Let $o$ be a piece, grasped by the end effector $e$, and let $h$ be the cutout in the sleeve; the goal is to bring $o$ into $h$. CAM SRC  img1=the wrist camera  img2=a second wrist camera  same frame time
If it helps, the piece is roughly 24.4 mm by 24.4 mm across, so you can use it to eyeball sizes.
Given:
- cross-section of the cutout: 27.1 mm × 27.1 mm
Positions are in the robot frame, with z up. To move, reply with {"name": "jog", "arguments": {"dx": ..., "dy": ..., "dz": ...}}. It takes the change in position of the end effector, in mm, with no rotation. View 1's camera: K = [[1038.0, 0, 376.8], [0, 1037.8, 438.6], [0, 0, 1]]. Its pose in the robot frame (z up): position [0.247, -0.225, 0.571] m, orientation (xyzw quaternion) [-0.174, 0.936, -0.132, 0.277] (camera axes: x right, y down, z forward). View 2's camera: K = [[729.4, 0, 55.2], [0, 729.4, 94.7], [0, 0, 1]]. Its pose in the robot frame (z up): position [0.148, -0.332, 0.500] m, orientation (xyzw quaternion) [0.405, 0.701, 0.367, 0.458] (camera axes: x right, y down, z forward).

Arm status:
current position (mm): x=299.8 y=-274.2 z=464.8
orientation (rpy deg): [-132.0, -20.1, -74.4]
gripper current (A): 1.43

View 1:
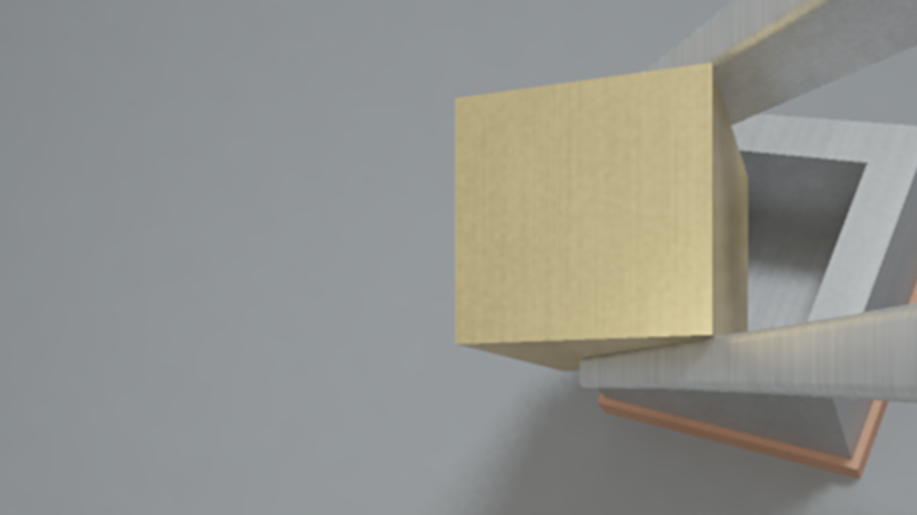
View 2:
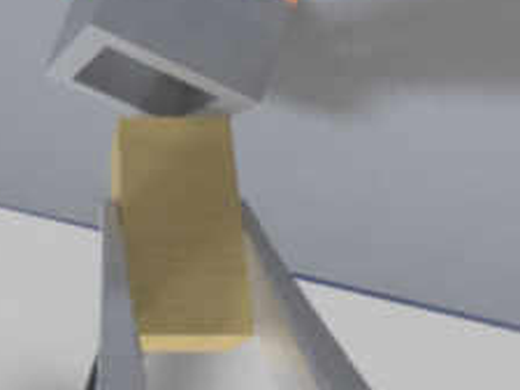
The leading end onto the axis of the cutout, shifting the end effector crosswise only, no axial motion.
{"name": "jog", "arguments": {"dx": -5.8, "dy": -11.2, "dz": 0.0}}

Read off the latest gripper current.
1.43 A
